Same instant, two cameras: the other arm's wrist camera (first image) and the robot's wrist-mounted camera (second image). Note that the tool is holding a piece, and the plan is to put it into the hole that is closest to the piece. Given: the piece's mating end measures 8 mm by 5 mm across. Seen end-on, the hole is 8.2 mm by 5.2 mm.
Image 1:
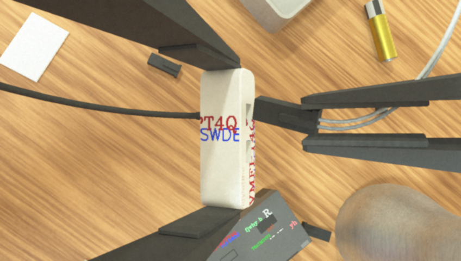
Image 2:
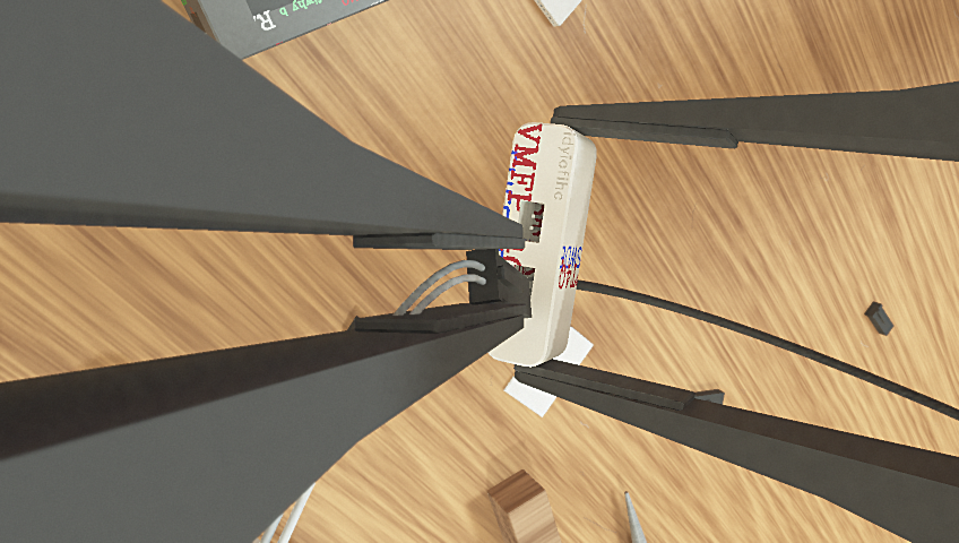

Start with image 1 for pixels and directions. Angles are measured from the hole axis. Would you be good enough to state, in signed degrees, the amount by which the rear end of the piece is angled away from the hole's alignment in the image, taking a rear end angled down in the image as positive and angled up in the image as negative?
+15°

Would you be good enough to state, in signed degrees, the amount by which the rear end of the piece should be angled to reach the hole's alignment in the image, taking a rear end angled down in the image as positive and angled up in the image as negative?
-15°

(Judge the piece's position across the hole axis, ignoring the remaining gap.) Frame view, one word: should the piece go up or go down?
down

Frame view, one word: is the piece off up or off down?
up

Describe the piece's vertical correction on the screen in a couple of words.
Move it down

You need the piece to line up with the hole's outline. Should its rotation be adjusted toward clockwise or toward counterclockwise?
It should be adjusted toward clockwise.

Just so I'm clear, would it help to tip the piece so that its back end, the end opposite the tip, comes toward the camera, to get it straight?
No

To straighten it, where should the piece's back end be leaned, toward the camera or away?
It should be leaned away from the camera.

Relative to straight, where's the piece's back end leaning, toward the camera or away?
It's leaning toward the camera.

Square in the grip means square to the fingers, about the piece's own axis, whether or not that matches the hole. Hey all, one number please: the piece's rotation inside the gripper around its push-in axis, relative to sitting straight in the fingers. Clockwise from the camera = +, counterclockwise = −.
-8°

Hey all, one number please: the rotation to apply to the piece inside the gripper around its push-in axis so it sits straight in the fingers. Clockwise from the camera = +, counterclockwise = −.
8°

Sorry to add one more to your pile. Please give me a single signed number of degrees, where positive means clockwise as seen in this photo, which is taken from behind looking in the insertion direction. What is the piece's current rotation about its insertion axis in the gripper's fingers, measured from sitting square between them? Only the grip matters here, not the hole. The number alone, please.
-8

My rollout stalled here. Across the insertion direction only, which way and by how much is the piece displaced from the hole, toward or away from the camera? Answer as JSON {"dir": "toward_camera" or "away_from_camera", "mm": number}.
{"dir": "toward_camera", "mm": 1.1}

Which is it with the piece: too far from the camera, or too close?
Too close to the camera, 1.1 mm.

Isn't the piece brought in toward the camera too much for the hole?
Yes
